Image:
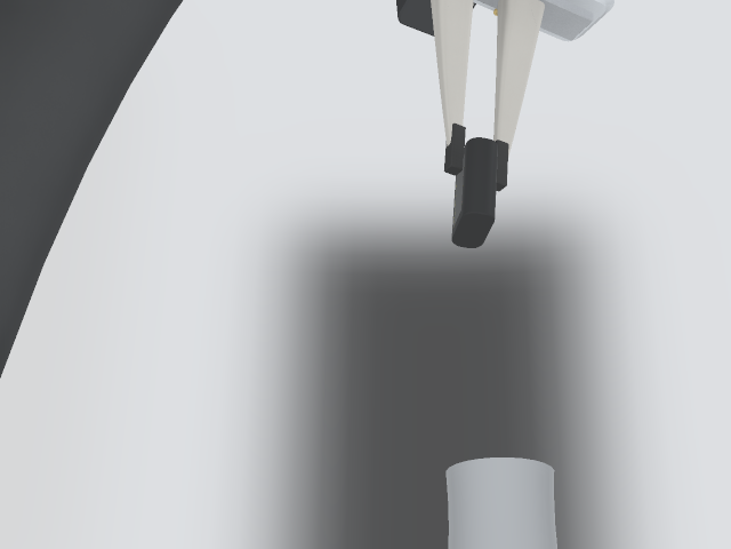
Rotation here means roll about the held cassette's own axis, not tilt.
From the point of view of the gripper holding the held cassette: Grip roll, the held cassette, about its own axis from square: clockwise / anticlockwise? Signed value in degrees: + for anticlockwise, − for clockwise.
-18
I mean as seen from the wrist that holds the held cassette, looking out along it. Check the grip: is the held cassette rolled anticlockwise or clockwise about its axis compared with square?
Clockwise
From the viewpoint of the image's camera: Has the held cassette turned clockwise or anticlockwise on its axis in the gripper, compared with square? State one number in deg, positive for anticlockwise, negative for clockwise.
18
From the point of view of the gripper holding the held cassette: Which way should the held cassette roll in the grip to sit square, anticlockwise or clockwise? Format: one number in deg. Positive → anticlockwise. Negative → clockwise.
18
